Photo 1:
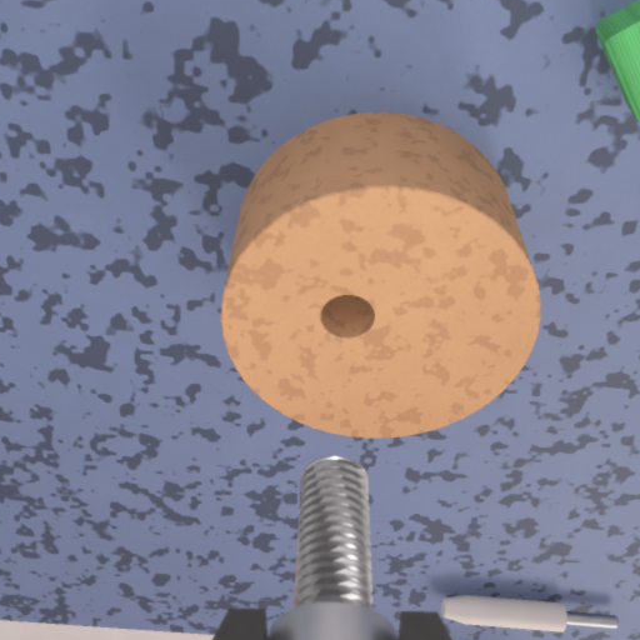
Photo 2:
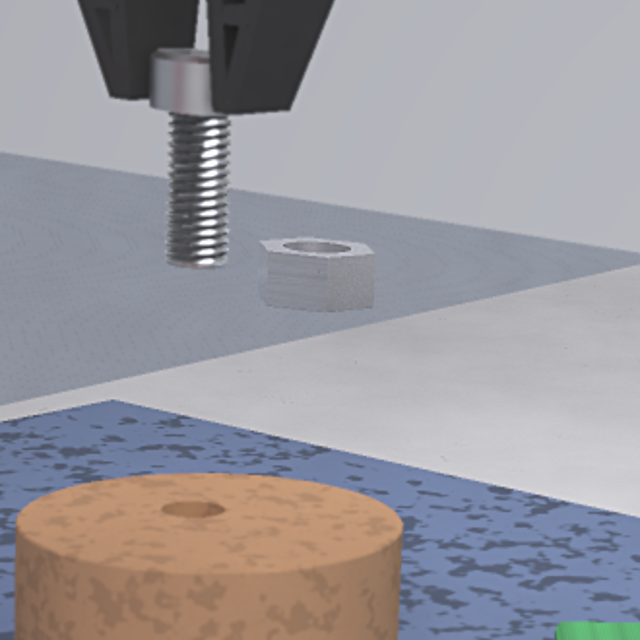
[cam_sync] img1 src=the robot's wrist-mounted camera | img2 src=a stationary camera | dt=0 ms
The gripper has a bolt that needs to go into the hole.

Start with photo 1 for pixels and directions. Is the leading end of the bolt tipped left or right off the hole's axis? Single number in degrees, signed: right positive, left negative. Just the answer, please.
0.0
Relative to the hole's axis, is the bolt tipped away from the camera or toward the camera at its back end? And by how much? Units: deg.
0.0 degrees
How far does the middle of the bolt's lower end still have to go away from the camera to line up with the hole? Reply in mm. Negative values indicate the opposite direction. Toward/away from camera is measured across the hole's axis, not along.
2.1
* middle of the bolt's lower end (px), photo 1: (334,476)
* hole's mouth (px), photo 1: (347,316)
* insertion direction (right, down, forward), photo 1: [0.02, -0.61, 0.79]
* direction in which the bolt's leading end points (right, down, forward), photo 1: [0.02, -0.61, 0.79]
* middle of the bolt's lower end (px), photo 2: (196,263)
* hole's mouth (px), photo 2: (193,509)
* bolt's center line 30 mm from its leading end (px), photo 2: (201,78)
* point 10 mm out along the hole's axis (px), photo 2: (194,450)
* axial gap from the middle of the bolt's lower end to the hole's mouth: 40.7 mm
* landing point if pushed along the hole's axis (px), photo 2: (190,504)
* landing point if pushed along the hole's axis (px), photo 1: (336,308)
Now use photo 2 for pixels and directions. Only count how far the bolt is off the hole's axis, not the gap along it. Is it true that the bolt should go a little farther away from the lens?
No
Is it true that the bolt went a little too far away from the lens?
Yes
